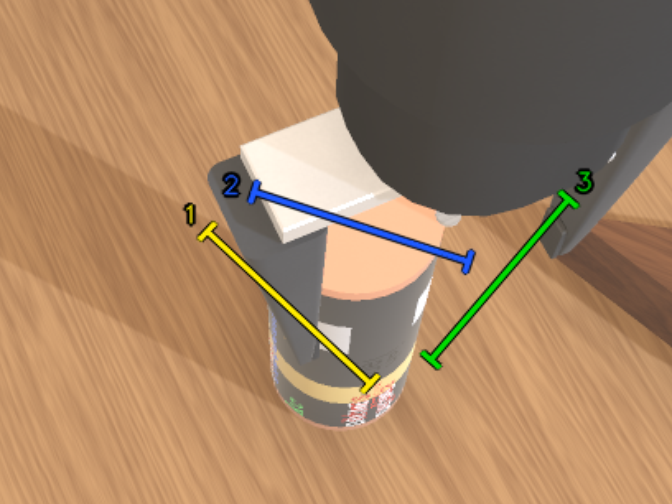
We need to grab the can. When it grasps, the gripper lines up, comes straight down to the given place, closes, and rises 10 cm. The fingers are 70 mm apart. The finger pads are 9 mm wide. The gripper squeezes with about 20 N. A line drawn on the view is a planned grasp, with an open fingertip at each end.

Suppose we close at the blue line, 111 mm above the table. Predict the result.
It's held firmly, and lifts cleanly.
